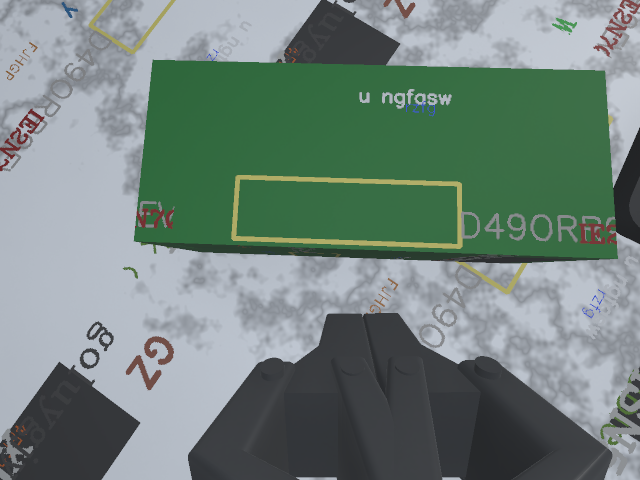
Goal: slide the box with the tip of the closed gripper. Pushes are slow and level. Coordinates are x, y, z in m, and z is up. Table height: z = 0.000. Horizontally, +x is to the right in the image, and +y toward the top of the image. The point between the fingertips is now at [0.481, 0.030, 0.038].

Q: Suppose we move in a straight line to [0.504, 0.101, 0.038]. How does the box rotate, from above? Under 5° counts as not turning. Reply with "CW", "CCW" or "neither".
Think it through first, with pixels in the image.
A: The push goes from [361, 347] to [434, 101].
In the image, it goes mostly up.
The center of mass is at [363, 179]. Projected to the push's height, it's at [370, 163].
The push's line passes right of the center of mass.
Pushing up, right of the center of mass, turns it counterclockwise.
Answer: CCW

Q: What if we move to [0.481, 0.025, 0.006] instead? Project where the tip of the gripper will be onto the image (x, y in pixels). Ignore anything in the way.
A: [351, 337]

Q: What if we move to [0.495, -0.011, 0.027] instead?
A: [406, 477]

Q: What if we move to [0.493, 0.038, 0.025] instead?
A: [395, 308]
